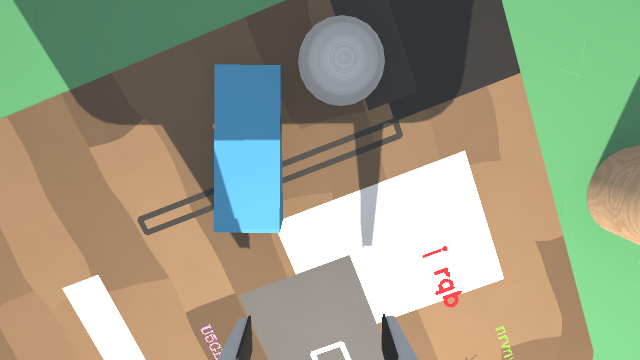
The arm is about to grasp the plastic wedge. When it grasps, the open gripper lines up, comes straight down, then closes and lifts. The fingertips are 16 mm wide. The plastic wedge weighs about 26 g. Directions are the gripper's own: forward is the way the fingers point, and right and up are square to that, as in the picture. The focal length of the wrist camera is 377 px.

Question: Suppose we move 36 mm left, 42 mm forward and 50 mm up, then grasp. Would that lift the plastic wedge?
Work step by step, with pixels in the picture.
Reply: Open fingertips: (188, 193) and (298, 192)
Their height above the table: 7 mm
Way in: clear.
The fingers overlap it by 12 mm from their tips.
Width at the pads: 31 mm
Once gripped, the pads press on it head-on.
Weight: about 26 g
Center of mass: (249, 167), 13 mm horizontally from the middle of where it's gripped
The pads can hold that.
Answer: Yes.
